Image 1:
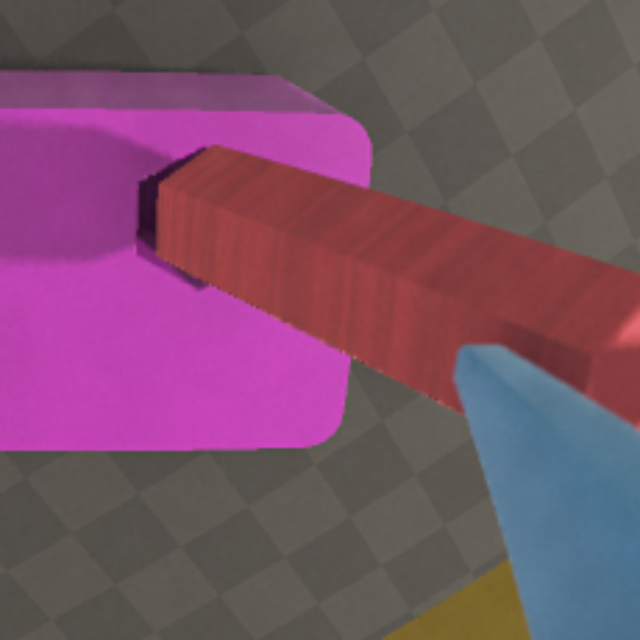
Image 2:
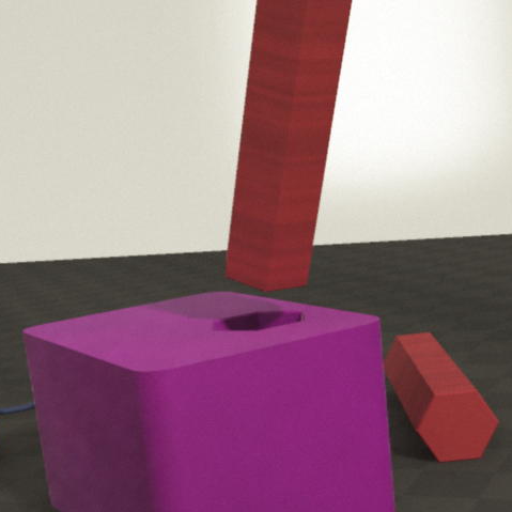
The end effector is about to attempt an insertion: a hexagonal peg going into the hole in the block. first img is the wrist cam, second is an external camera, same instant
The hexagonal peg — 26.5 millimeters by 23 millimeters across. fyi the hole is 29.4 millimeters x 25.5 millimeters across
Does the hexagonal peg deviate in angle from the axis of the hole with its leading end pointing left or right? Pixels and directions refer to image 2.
Left
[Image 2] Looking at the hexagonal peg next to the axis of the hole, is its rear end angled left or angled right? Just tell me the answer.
Right
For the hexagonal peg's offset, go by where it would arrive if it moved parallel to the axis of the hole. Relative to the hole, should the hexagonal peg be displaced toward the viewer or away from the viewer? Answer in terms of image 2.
Toward the viewer
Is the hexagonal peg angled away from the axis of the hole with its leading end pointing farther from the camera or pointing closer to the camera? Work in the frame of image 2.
Farther
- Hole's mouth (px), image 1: (201, 219)
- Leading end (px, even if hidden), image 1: (210, 214)
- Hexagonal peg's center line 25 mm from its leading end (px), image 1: (289, 246)
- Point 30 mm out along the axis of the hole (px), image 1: (229, 267)
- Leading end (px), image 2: (265, 272)
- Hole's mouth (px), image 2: (257, 320)
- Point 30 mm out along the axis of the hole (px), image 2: (246, 215)
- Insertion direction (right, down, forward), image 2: [0.11, 0.96, 0.26]
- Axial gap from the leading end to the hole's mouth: 13.1 mm
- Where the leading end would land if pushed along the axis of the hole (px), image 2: (270, 317)
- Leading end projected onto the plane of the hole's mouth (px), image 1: (198, 196)
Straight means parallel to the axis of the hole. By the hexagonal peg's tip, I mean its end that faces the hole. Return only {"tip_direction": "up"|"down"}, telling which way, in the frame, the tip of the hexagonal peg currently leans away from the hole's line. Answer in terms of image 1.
{"tip_direction": "down"}
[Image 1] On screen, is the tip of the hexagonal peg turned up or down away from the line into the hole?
down
